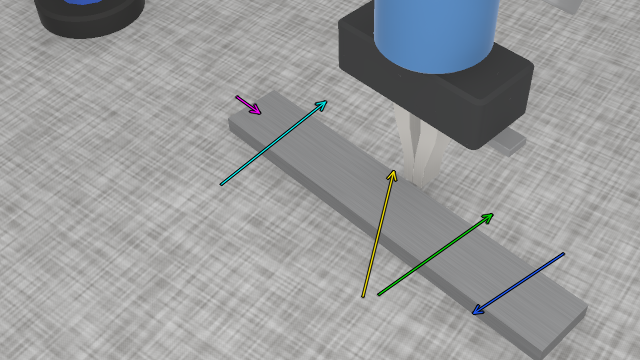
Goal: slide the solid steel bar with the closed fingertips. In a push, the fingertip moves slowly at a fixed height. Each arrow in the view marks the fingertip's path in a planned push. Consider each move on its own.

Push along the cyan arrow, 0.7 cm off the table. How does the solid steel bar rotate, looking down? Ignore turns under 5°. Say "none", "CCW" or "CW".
CW

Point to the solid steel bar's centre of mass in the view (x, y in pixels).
[387, 207]

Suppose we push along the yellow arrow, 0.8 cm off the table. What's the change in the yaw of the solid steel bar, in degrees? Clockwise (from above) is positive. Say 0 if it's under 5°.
0

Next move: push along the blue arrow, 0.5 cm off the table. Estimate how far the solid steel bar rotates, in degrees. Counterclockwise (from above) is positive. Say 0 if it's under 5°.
-19
